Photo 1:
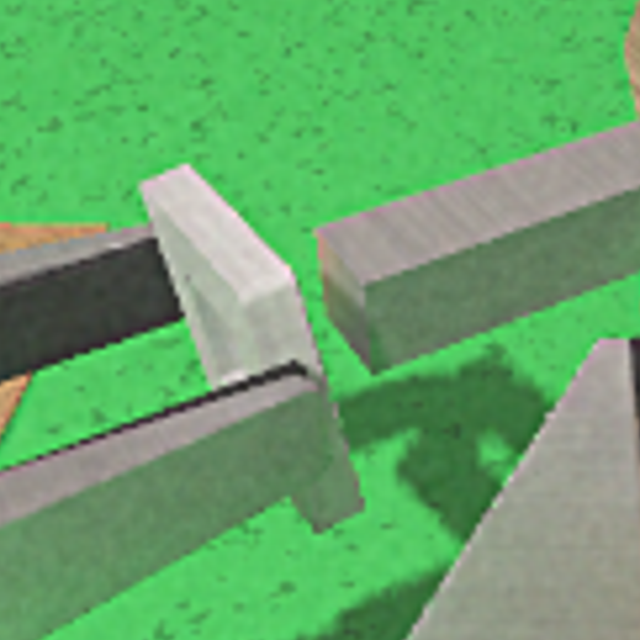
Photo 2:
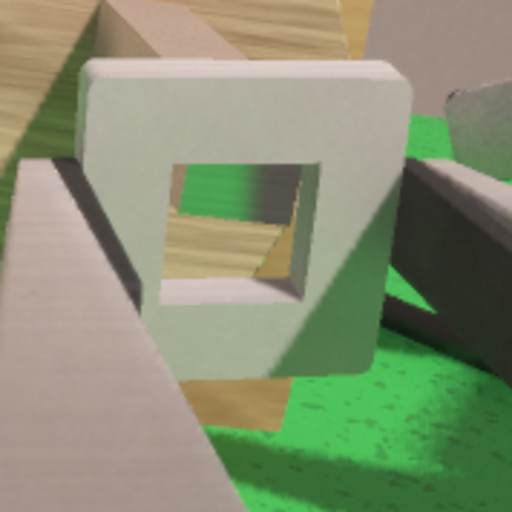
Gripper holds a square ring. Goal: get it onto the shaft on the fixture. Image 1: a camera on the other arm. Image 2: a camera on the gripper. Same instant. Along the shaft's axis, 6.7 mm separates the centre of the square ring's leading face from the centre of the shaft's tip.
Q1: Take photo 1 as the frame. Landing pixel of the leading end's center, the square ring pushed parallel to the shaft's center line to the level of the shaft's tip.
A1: [334, 310]
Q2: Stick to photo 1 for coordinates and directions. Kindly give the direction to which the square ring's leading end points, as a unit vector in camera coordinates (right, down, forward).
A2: [0.83, -0.39, 0.40]
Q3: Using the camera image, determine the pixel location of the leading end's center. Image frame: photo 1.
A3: [275, 332]
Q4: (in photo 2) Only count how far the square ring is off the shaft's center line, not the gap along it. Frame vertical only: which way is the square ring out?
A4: Toward the bottom
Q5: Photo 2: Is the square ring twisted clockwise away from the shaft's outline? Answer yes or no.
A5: No
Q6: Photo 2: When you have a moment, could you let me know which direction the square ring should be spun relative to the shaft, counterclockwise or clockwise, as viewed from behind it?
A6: Clockwise
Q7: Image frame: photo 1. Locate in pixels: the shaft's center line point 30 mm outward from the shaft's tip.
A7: [51, 406]
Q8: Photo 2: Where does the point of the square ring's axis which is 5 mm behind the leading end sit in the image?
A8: [238, 232]
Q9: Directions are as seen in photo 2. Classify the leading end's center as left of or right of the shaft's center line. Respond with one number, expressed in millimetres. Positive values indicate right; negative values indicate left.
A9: -3
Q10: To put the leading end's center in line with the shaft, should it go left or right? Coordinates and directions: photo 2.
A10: Right
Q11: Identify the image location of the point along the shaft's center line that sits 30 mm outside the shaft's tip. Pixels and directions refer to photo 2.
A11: [335, 262]
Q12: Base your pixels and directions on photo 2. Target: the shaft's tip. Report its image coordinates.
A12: [246, 163]
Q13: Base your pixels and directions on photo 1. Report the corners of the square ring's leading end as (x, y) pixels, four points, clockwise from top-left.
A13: [185, 158], [295, 271], [369, 514], [259, 379]
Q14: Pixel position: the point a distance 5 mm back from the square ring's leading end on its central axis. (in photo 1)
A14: [230, 353]
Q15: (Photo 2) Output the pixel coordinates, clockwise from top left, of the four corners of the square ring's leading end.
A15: [79, 57], [394, 59], [354, 347], [58, 354]
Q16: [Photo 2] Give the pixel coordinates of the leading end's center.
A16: [226, 211]
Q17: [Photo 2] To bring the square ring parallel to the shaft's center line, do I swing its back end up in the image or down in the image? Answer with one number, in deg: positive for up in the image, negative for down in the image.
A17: 6.0
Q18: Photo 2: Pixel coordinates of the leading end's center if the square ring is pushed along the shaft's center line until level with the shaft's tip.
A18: [210, 191]
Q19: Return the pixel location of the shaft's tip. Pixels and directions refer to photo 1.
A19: [343, 301]
